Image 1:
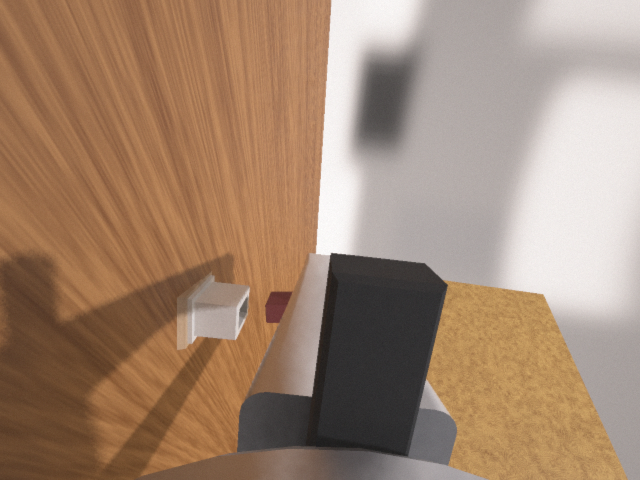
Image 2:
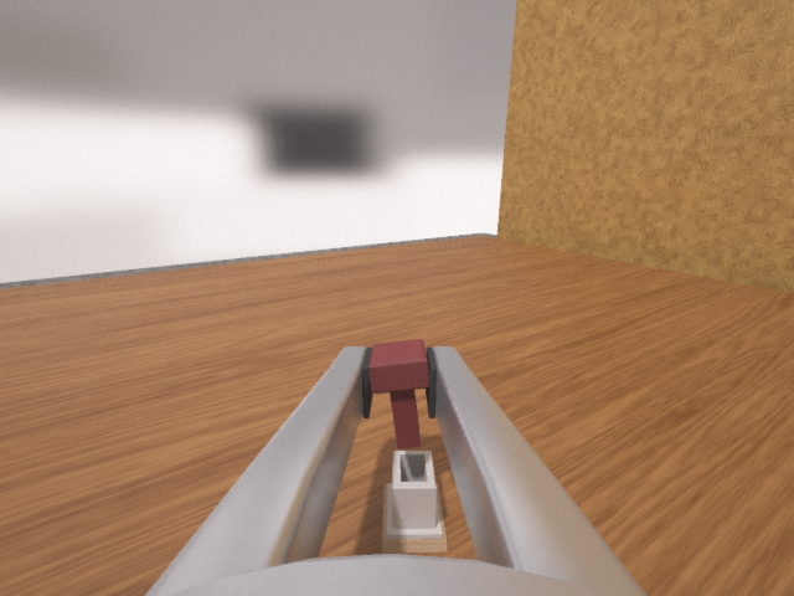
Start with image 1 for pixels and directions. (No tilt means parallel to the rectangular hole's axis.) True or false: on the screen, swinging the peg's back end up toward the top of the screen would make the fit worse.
True

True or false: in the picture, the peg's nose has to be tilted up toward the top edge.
True

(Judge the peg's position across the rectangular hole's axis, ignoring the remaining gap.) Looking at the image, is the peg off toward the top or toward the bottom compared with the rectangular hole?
It's off toward the top of the image.

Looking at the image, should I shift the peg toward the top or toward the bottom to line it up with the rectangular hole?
Shift it toward the bottom of the image.

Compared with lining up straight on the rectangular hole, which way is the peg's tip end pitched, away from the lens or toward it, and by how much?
Away from the lens, 4°

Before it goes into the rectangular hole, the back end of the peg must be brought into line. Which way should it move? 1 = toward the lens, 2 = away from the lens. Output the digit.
2

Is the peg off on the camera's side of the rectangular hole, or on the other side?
the other side

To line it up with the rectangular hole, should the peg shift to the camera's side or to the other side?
the camera's side

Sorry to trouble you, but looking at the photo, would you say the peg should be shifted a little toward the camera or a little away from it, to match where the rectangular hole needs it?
toward
